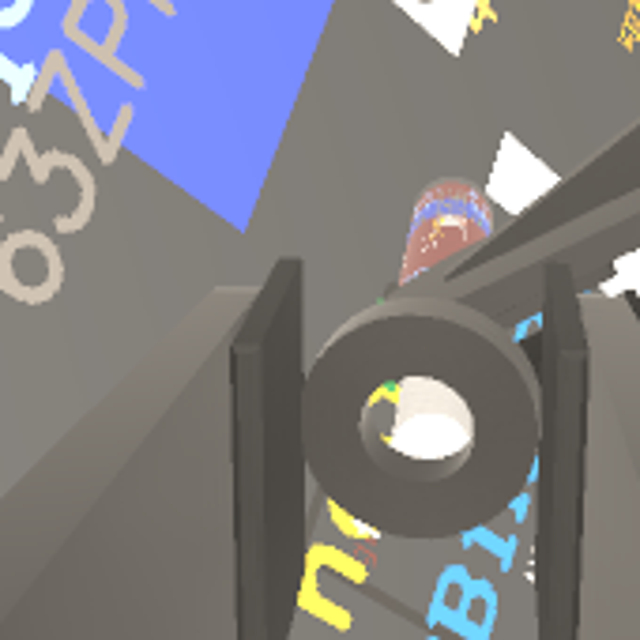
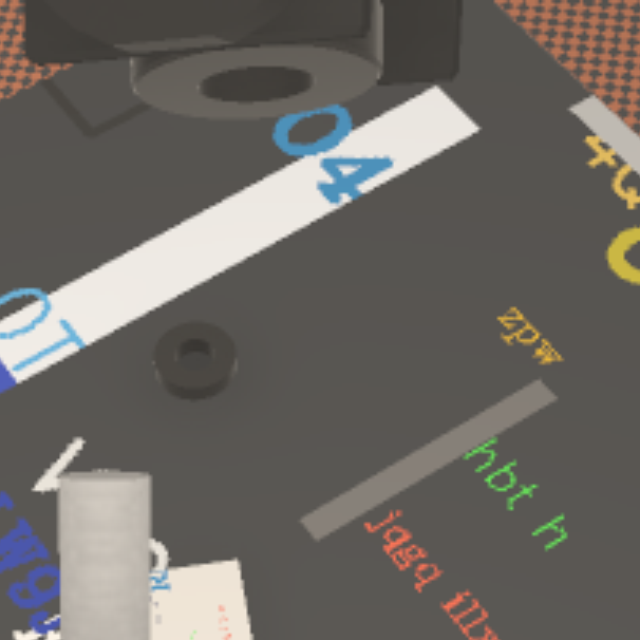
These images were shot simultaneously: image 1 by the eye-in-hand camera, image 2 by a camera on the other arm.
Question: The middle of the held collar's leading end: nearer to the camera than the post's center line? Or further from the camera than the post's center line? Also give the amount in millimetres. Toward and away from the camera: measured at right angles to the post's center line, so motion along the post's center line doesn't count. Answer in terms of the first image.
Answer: 12 mm nearer

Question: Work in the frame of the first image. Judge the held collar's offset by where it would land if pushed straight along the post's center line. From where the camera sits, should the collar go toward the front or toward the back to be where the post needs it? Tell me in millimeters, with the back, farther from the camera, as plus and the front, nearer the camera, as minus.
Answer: +12 mm

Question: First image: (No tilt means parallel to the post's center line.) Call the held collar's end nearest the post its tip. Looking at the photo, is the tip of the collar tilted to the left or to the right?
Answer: To the right.

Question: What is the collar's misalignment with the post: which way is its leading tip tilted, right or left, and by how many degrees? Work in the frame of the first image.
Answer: Right, 6 degrees

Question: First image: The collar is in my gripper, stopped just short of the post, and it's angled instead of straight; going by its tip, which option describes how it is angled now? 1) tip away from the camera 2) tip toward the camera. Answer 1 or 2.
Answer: 2

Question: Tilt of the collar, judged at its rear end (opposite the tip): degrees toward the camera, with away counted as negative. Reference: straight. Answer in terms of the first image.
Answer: -6°

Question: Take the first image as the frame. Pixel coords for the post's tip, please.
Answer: [430, 452]

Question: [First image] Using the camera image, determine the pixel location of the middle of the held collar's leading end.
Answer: [425, 407]

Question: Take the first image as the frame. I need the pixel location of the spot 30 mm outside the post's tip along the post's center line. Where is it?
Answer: [418, 582]

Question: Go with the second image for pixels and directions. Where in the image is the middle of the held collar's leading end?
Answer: [256, 85]

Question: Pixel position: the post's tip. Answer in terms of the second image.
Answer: [104, 475]

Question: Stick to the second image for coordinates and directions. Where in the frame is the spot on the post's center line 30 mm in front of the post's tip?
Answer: [100, 51]

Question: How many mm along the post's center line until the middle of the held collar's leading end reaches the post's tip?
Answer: 27 mm

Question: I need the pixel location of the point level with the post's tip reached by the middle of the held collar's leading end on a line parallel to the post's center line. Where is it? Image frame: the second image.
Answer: [248, 484]

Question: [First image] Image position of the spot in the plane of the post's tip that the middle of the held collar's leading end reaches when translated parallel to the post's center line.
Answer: [435, 317]

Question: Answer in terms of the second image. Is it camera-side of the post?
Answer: Yes.

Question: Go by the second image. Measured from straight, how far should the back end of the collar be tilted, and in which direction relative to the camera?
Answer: 8°, toward the camera

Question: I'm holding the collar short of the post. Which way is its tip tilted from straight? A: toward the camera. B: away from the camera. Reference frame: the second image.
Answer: A
